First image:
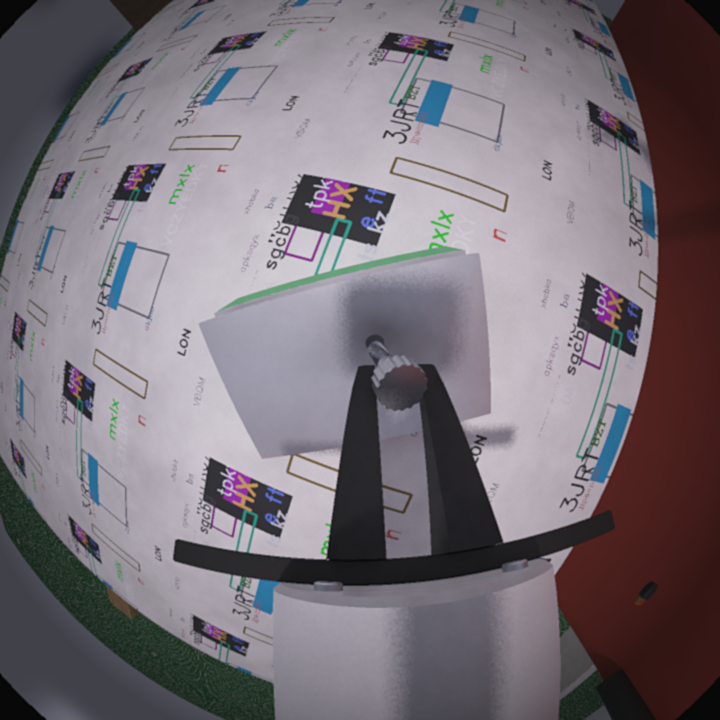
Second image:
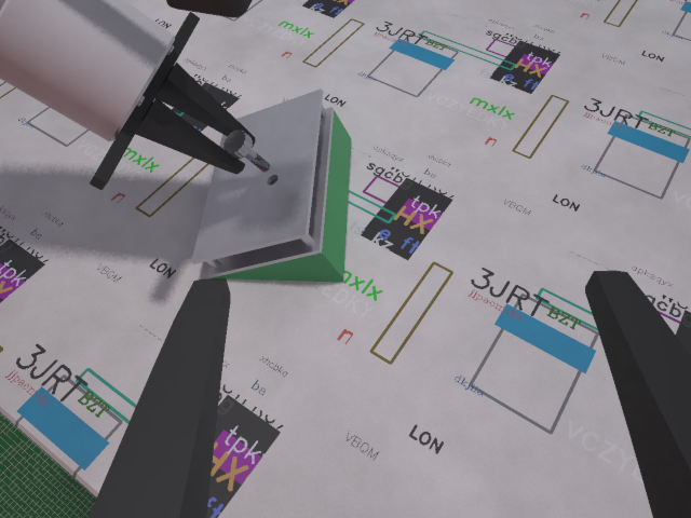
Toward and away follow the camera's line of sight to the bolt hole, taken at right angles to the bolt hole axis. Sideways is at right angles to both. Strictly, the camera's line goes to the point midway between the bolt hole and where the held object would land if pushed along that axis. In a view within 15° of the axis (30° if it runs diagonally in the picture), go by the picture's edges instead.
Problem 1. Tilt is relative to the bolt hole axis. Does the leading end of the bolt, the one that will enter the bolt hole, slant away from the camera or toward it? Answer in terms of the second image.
away

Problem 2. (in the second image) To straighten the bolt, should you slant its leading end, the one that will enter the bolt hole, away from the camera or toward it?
toward

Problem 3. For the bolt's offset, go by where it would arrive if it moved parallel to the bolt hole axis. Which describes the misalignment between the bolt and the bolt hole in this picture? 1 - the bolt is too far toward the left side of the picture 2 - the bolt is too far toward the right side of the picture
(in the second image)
2

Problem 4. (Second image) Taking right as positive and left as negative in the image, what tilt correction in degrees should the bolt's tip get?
-9°

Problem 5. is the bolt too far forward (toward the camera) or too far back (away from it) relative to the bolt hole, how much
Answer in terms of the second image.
too far forward, 1 mm

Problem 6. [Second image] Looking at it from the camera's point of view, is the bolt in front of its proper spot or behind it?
front

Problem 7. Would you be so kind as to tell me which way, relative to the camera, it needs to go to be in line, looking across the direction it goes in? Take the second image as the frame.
Away from the camera
